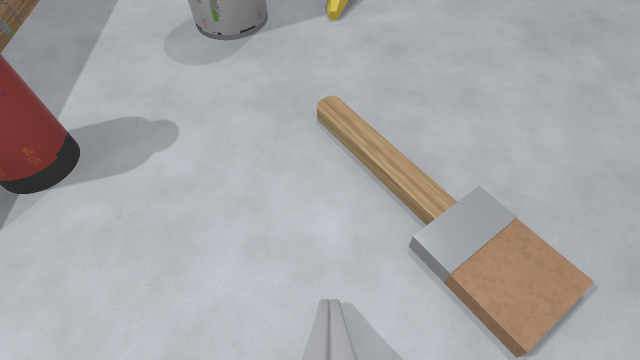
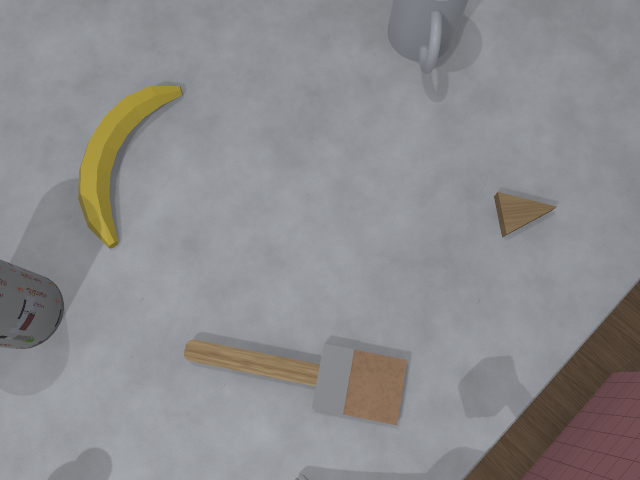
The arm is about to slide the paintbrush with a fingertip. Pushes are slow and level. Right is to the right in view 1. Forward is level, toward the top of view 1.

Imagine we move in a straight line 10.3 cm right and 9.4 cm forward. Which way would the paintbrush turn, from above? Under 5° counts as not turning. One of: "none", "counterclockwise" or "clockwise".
clockwise
